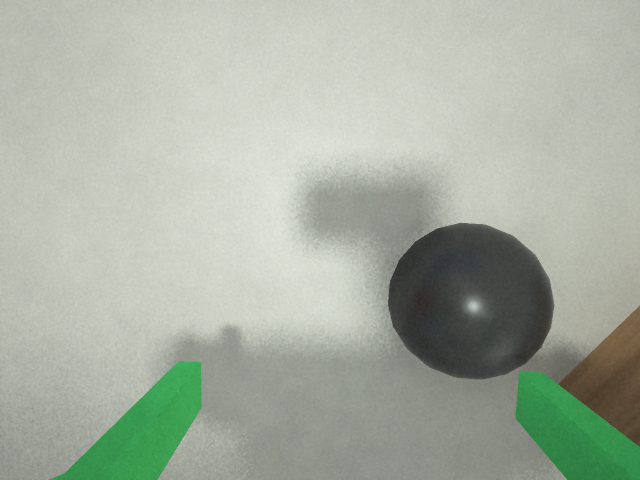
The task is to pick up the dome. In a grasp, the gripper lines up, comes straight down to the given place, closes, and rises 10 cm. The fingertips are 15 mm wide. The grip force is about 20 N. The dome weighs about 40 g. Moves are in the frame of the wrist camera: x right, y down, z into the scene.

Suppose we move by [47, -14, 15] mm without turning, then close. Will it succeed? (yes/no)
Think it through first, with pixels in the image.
Open fingertips: [349, 328] and [630, 336]
Their height above the table: 28 mm
Way in: clear.
The fingers overlap it by 4 mm from their tips.
They meet a corner or a slope.
That's too steep for friction to hold.
Answer: no

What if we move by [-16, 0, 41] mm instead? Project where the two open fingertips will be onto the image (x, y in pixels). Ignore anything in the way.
[193, 346] and [424, 353]
